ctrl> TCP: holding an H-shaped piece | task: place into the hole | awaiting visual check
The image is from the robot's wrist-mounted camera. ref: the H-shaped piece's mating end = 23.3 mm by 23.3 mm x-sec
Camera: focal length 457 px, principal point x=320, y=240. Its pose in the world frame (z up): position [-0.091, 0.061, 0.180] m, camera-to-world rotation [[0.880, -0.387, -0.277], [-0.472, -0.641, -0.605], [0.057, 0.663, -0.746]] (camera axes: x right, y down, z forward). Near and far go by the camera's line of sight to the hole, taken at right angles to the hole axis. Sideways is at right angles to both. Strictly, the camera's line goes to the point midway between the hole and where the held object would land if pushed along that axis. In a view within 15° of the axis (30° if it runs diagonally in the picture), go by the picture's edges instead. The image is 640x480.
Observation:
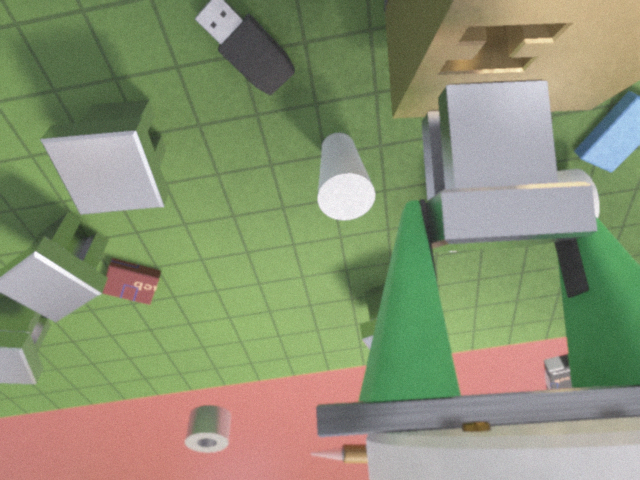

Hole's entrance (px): x=498, y=51
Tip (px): x=477, y=99
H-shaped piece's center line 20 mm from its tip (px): x=484, y=177
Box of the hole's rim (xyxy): [442, 24, 563, 73]
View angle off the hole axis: 65.6°
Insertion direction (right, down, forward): [-0.05, -0.99, 0.09]
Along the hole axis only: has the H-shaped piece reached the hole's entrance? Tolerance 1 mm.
No
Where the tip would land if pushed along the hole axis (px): x=473, y=50
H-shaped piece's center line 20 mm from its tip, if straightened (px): x=484, y=177
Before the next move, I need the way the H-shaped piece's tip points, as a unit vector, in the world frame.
[0.31, 0.61, -0.73]
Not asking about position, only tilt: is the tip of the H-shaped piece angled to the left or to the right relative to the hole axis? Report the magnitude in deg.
0.3° left
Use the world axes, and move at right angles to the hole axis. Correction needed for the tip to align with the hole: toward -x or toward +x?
+x
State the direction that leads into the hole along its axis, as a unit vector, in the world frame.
[0.31, 0.61, -0.73]
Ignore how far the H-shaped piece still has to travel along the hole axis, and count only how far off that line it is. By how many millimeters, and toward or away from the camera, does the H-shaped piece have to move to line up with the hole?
3.6 mm away from the camera.
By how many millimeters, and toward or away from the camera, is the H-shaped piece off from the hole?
3.6 mm toward the camera.
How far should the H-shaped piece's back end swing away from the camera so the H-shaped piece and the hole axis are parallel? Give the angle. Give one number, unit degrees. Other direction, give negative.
+0.2
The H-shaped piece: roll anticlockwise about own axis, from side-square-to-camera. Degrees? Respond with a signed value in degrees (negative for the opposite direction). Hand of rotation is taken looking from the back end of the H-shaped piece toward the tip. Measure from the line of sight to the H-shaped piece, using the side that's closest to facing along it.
-22.2
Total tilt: 0.3°
